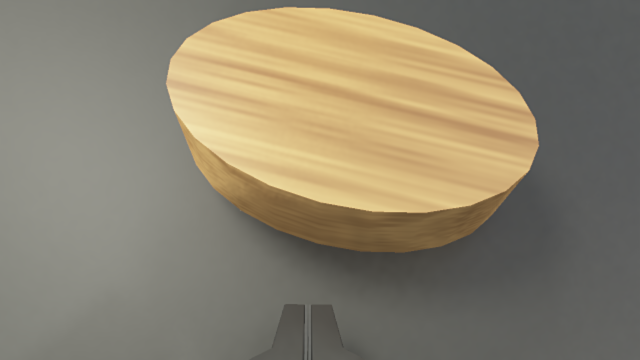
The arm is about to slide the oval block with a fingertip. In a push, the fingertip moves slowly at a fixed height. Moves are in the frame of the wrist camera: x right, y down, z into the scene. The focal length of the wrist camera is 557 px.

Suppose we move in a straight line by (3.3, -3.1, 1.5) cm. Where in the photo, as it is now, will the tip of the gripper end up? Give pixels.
(430, 207)

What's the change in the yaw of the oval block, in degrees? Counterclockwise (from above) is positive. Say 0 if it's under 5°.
22

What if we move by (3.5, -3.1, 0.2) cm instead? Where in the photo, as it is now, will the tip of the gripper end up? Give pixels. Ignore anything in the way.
(447, 211)

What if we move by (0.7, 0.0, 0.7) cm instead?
(336, 329)

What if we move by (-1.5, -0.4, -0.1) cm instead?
(245, 322)
